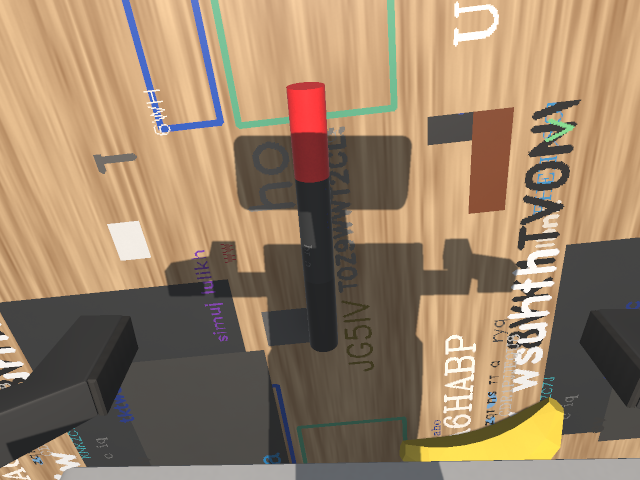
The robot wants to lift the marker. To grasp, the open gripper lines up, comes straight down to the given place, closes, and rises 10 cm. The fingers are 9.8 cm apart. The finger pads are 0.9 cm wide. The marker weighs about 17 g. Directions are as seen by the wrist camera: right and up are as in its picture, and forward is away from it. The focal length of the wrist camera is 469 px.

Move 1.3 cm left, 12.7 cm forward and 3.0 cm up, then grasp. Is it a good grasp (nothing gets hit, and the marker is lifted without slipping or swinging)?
Yes
